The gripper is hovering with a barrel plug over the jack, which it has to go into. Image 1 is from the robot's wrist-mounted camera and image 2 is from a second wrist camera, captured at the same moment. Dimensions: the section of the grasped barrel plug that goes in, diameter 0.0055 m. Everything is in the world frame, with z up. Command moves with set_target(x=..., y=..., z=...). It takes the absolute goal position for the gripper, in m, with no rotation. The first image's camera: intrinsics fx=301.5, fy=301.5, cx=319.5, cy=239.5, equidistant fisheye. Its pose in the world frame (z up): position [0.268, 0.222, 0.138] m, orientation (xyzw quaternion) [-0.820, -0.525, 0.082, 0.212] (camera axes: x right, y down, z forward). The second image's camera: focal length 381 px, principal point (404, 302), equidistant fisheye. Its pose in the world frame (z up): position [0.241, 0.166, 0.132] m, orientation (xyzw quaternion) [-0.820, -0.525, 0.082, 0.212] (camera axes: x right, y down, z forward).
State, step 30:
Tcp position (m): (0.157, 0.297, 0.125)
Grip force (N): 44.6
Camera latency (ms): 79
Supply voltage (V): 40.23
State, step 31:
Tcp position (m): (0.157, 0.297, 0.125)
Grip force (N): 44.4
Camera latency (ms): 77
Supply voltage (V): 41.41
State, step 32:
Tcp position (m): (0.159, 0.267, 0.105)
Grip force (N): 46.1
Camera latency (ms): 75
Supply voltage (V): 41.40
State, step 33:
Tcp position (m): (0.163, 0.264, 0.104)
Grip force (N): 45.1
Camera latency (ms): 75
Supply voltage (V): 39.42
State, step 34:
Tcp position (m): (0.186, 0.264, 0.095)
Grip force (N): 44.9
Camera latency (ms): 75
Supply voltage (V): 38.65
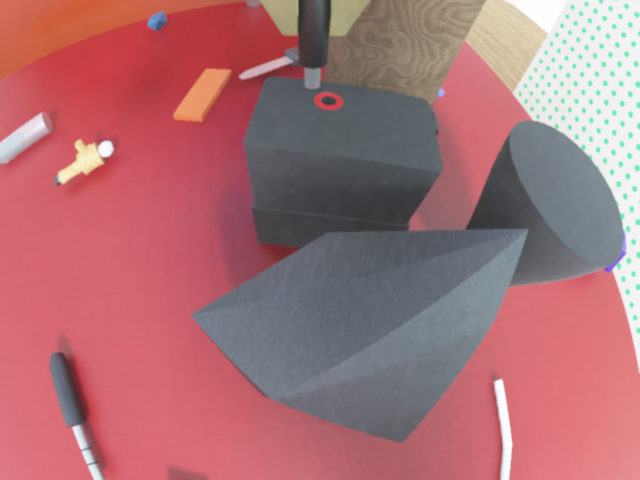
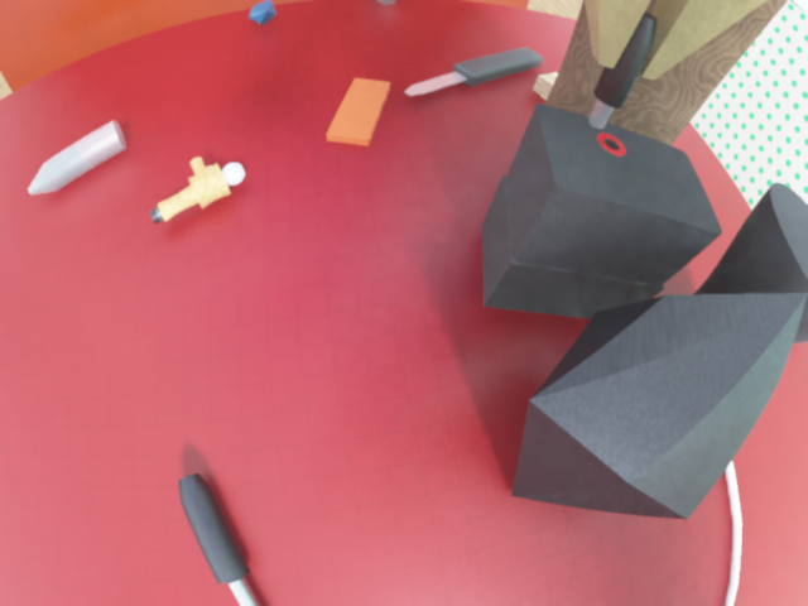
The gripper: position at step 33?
(0.163, 0.264, 0.104)
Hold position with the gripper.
set_target(x=0.186, y=0.264, z=0.095)
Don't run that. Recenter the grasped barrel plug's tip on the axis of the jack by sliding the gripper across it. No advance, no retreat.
set_target(x=0.193, y=0.268, z=0.095)
